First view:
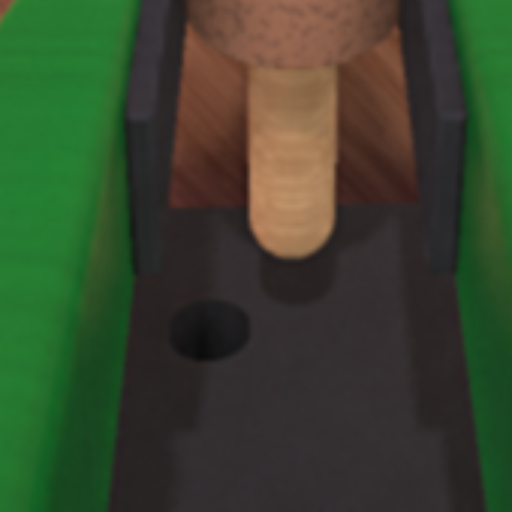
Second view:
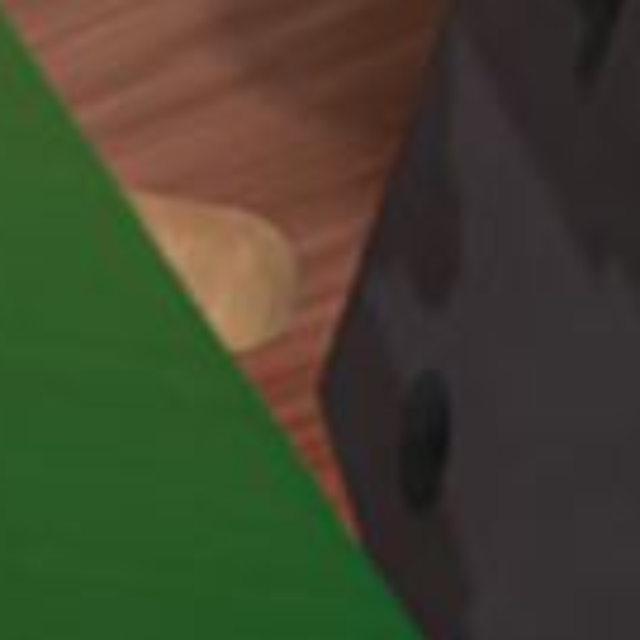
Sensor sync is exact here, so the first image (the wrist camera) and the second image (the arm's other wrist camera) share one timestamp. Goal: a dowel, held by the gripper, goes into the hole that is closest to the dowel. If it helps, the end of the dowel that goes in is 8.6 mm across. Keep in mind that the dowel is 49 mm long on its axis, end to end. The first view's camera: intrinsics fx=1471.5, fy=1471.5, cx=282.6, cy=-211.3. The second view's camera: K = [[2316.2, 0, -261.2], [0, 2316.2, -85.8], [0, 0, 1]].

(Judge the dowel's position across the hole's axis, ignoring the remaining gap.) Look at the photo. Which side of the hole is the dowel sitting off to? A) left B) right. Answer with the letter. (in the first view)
B

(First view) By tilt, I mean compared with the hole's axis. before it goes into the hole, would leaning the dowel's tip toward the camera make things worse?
no

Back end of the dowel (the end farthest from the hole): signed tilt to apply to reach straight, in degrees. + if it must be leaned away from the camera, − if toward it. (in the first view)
2°

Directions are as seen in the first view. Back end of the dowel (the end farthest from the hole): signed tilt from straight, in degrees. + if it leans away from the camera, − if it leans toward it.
-2°
